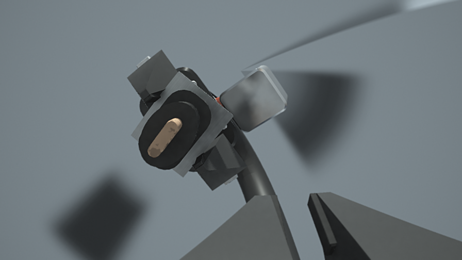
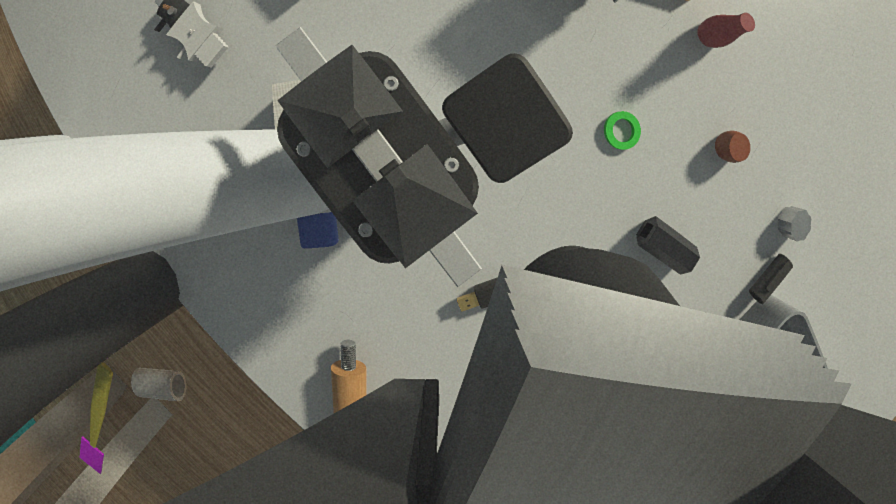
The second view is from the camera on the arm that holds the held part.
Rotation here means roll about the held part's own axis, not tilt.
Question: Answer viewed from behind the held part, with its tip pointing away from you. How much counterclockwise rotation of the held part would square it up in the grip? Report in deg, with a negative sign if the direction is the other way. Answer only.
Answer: 14
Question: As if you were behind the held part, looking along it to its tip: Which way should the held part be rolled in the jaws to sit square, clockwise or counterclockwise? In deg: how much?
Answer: 14° counterclockwise
